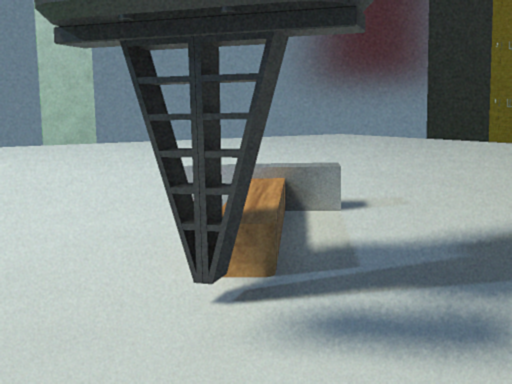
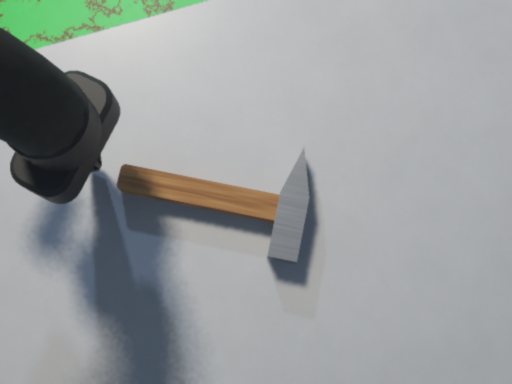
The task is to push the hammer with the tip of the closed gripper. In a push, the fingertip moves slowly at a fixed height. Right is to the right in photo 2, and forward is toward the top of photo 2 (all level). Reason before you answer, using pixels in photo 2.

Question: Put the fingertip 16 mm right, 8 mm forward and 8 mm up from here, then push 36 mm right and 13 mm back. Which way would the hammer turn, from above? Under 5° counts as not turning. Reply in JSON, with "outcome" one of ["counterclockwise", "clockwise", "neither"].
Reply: Center of mass: [282, 213]
Path: [108, 155] to [144, 167]
Looking along the push, its line passes 3 mm right of the center of mass.
That leaves almost no lever to turn it.
Answer: {"outcome": "neither"}
